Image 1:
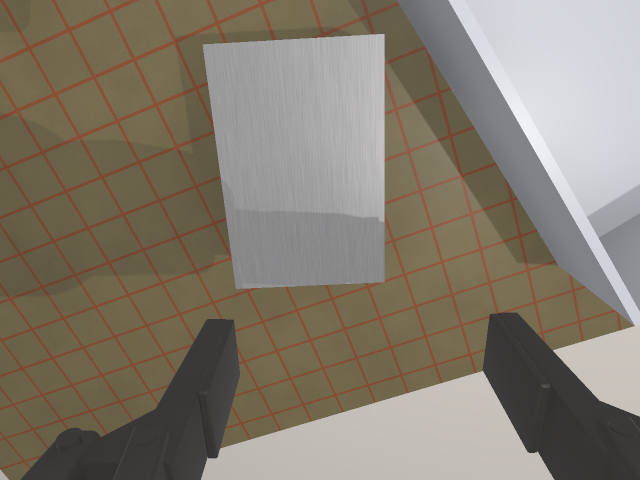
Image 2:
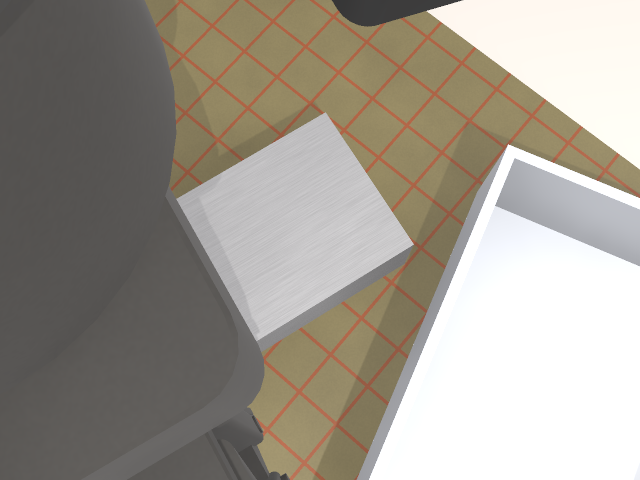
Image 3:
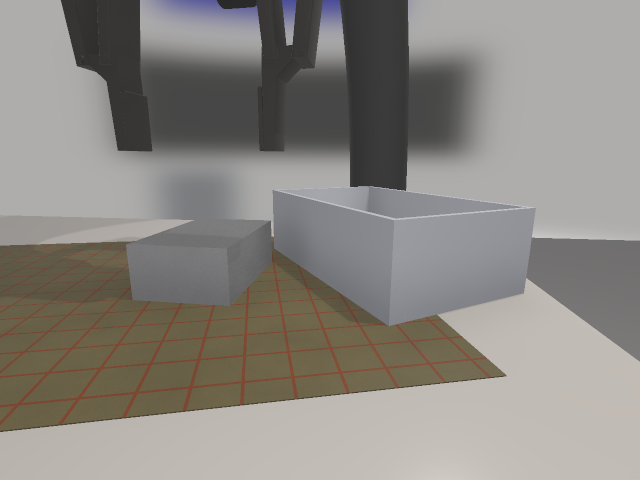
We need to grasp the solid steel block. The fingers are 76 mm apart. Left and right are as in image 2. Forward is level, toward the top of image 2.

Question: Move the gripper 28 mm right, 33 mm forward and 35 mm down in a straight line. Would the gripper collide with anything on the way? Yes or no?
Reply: No
